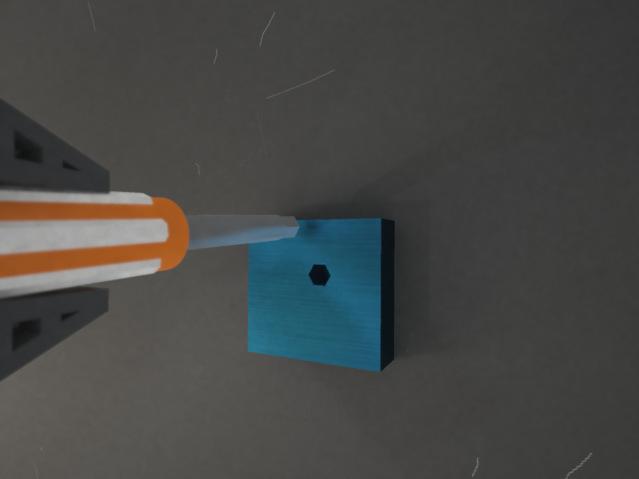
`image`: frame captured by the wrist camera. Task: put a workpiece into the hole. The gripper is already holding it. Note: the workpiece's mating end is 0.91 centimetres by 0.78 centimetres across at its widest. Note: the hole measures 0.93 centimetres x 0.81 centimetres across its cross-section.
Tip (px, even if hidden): (289, 226)
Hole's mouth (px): (318, 274)
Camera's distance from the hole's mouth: 15.5 cm
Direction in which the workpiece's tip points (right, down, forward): [0.45, -0.06, 0.89]
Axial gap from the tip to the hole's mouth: 7.8 mm
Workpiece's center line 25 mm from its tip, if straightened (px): (249, 223)
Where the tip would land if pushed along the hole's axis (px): (300, 227)

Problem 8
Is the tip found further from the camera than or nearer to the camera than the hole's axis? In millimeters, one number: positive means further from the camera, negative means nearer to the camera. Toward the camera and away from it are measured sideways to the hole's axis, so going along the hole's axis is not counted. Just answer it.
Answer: 7.5

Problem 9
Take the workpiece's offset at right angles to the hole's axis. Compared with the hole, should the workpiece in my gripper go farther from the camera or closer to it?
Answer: It should go closer to the camera.
